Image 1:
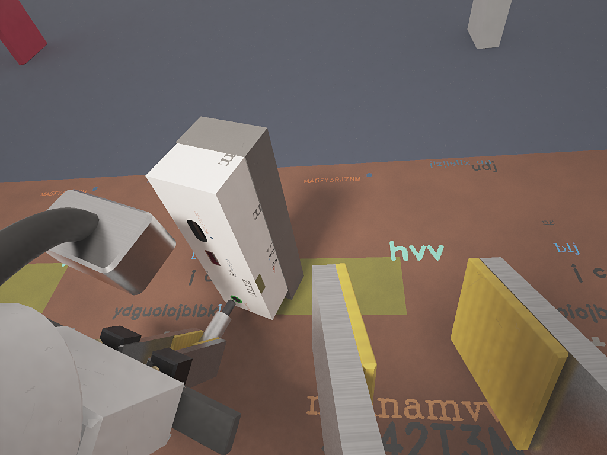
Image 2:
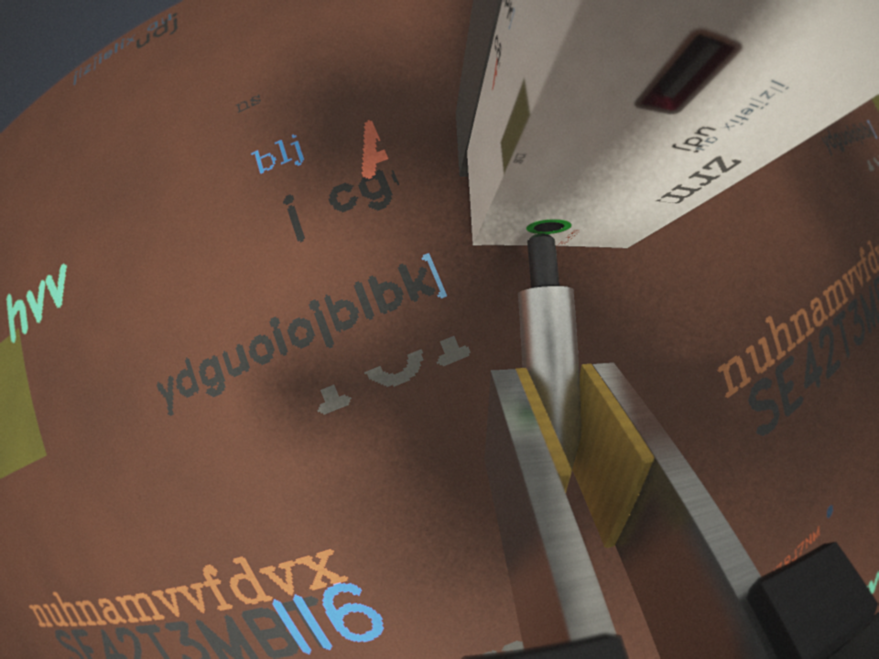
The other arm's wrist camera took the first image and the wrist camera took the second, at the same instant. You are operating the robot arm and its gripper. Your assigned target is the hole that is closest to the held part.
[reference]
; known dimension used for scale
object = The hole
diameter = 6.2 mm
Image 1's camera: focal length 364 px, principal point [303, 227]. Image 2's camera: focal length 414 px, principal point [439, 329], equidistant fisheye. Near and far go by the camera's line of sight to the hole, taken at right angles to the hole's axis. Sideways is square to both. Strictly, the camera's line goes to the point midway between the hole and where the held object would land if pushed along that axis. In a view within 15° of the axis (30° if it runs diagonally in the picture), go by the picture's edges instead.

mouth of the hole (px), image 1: [236, 299]
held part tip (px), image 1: [232, 301]
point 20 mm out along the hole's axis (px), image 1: [220, 326]
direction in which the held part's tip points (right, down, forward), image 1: [0.40, -0.74, 0.54]
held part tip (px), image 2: [540, 236]
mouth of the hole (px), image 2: [548, 226]
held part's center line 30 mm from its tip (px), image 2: [551, 392]
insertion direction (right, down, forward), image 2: [-0.03, -1.00, 0.09]
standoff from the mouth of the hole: 1.9 mm
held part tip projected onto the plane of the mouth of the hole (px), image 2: [539, 227]
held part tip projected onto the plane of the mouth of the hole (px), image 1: [234, 298]
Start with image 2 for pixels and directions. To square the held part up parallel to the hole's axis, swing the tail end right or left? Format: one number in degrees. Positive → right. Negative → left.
-0.5
